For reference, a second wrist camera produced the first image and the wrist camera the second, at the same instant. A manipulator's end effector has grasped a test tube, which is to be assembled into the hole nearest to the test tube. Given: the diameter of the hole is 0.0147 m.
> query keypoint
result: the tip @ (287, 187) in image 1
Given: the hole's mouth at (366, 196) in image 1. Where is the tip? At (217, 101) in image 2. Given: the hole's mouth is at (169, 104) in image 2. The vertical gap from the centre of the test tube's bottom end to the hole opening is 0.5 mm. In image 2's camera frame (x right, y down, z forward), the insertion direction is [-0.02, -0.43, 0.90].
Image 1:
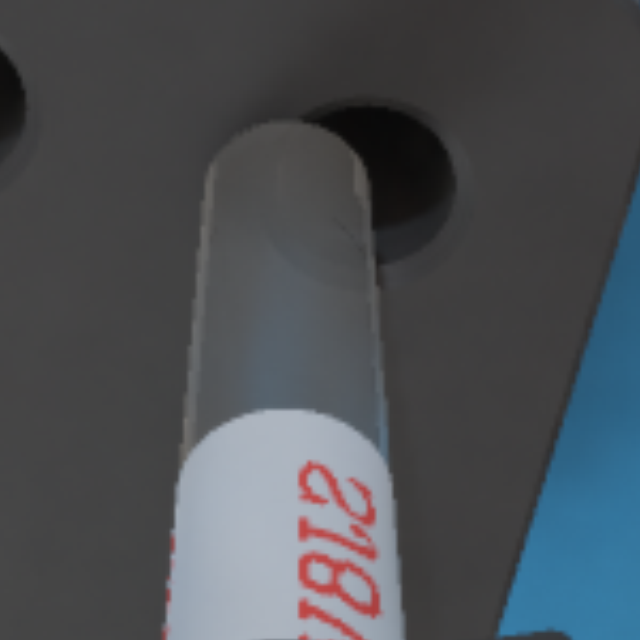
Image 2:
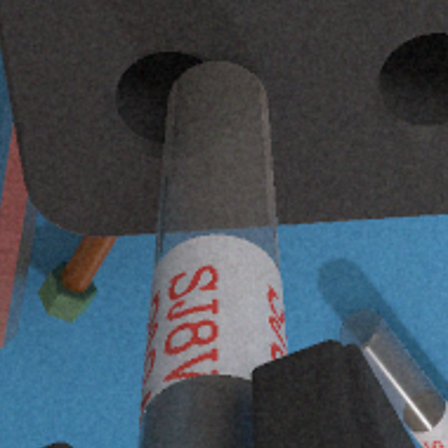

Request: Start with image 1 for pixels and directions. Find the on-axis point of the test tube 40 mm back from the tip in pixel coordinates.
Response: (284, 533)

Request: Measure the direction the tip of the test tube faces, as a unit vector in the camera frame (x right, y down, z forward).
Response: [0.00, -0.38, 0.92]

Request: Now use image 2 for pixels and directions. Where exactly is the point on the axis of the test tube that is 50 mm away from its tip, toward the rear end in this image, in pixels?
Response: (216, 387)

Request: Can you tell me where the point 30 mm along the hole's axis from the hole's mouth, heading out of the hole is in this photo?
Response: (164, 259)

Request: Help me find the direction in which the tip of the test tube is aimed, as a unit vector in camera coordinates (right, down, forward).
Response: [0.00, -0.38, 0.92]

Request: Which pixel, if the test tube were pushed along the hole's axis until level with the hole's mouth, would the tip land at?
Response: (217, 99)

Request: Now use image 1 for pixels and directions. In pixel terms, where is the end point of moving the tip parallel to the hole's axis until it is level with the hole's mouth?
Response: (287, 184)

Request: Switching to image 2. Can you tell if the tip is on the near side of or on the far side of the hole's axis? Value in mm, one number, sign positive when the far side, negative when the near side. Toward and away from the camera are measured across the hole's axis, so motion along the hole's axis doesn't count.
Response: -0.8

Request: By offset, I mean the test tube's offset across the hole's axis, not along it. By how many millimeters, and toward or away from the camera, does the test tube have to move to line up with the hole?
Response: 0.8 mm away from the camera.

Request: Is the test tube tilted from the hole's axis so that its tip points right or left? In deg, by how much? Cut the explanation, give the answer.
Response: right, 1°

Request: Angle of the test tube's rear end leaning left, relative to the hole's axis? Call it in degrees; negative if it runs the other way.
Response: 1

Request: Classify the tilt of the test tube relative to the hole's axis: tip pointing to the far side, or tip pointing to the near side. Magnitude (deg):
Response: far side, 3°

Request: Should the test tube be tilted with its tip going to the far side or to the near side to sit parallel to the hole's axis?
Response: near side
